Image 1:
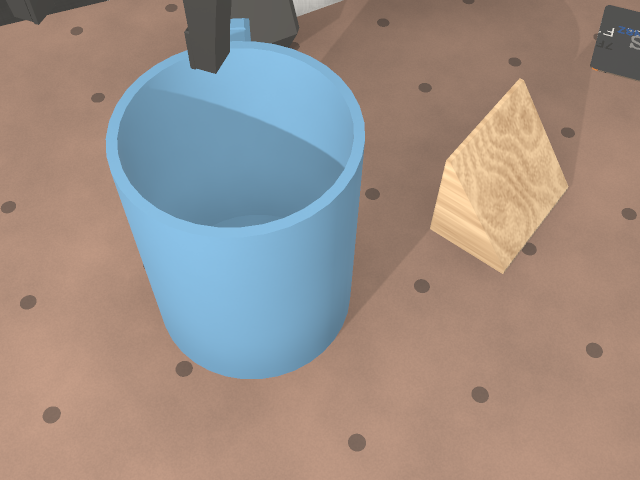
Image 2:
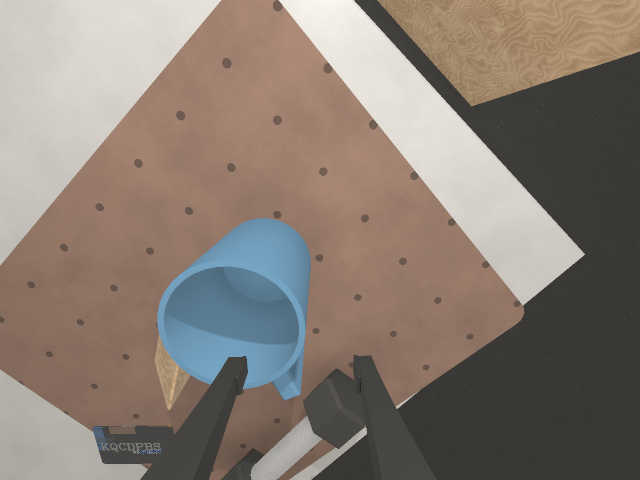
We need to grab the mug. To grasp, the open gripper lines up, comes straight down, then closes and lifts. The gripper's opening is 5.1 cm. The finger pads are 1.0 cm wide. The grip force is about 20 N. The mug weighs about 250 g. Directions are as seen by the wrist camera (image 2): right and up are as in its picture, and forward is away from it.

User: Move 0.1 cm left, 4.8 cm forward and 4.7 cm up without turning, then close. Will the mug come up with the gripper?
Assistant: Yes.

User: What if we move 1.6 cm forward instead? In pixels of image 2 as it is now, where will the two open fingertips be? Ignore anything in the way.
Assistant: (254, 351) and (349, 350)

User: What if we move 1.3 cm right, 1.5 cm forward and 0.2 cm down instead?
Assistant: (278, 356) and (373, 355)

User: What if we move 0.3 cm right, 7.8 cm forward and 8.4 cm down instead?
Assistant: (277, 430) and (345, 430)

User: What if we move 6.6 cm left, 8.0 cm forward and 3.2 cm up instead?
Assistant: (188, 276) and (255, 276)
